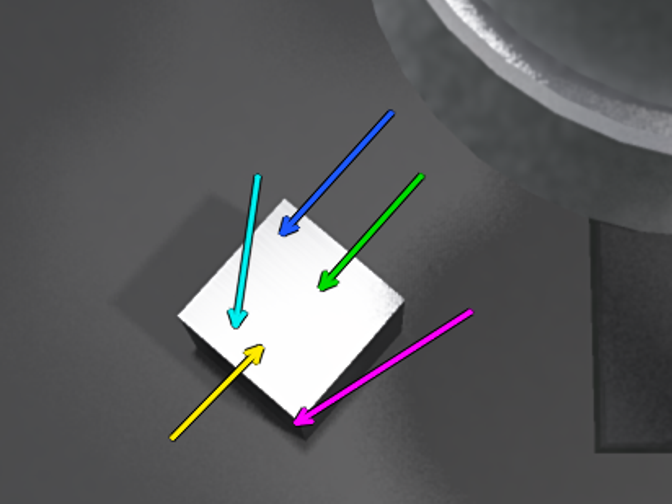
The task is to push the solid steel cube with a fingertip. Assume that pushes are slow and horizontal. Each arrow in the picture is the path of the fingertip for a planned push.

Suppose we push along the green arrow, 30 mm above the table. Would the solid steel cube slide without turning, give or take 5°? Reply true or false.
true
